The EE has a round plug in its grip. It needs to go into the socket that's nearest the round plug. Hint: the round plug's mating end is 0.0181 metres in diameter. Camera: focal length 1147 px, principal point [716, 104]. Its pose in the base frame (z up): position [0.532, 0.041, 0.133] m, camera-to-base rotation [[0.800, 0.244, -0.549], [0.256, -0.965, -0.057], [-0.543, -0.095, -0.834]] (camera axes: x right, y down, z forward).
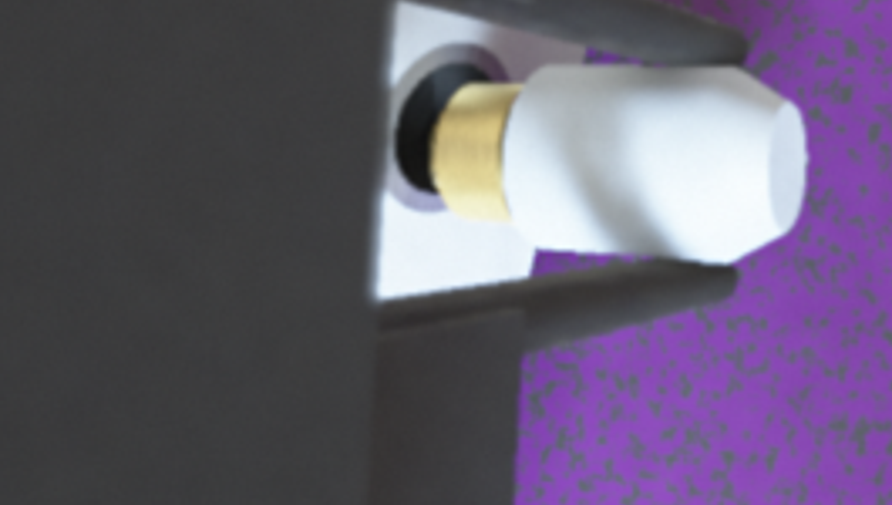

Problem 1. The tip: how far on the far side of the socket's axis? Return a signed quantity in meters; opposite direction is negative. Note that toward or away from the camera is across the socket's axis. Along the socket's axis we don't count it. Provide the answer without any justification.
-0.0005

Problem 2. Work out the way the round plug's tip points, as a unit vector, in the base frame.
[-0.95, -0.23, 0.21]

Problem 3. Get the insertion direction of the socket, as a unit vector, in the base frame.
[-1.00, 0.00, 0.00]

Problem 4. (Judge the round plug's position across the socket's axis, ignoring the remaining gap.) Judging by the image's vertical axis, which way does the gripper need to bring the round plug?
Up

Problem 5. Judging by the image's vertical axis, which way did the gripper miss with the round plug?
Down

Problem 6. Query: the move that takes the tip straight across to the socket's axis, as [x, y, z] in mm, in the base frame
[0.0, 2.2, -1.0]

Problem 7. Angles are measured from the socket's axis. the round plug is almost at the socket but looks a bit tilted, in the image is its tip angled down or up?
its tip is angled down.

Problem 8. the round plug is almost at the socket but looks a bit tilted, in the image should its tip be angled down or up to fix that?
its tip should be angled up.

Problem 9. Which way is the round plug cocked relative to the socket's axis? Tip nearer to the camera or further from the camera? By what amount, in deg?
10° nearer

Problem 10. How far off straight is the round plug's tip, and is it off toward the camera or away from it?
10°, toward the camera
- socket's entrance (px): [448, 128]
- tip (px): [458, 151]
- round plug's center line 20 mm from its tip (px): [594, 158]
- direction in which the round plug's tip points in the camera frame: [-0.93, -0.03, 0.35]
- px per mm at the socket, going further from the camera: 5.4
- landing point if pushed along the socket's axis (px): [439, 144]
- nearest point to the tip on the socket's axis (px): [468, 135]
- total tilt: 19°
